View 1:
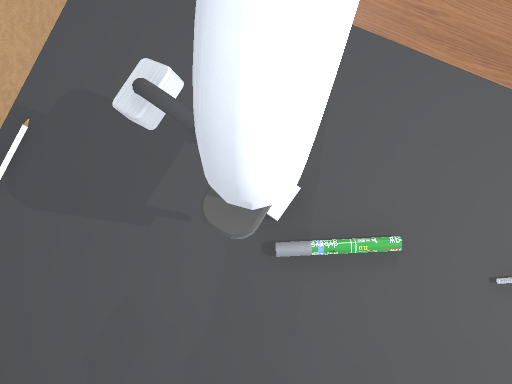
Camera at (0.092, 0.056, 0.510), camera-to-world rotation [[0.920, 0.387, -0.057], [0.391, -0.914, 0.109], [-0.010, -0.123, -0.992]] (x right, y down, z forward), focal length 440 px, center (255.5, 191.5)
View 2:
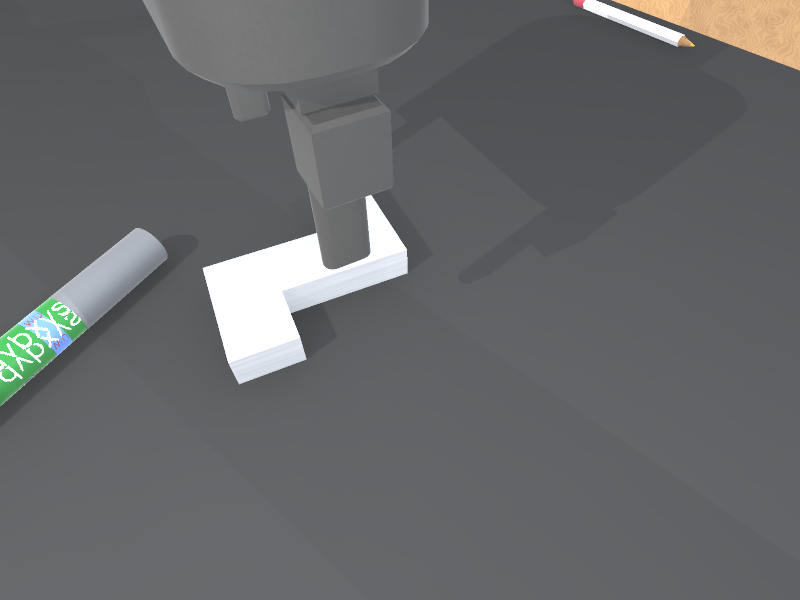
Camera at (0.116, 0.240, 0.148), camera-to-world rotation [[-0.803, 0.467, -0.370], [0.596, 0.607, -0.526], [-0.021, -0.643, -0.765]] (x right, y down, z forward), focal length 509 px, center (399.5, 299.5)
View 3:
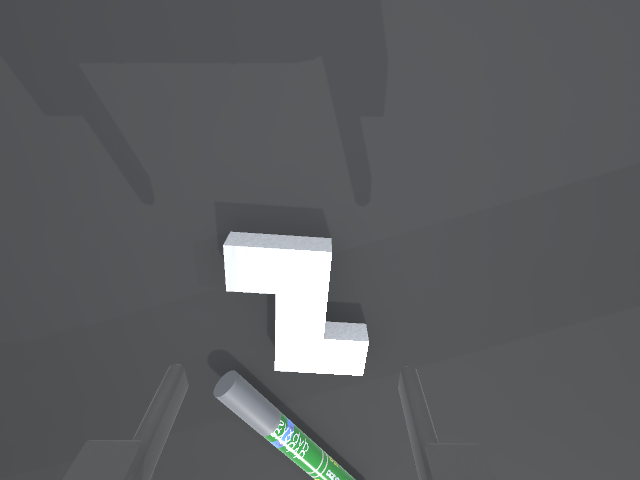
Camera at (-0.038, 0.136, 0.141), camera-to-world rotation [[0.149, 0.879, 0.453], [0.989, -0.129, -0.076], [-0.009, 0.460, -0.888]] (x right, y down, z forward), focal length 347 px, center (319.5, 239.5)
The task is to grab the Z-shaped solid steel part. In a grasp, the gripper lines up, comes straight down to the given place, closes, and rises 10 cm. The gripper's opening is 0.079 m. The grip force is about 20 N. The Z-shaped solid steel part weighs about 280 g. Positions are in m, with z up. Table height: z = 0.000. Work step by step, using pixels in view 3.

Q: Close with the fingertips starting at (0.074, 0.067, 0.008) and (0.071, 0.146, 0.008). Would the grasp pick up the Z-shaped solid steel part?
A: Open fingertips: (219, 332) and (376, 309)
Their height above the table: 0.008 m
Way in: clear.
The fingers overlap it by 0.005 m from their tips.
Width at the pads: 0.026 m
Once gripped, the pads press on it about 15° from head-on.
Weight: about 280 g
Center of mass: (301, 308), 0.006 m horizontally from the middle of where it's gripped
The pads can hold that.
Answer: Yes
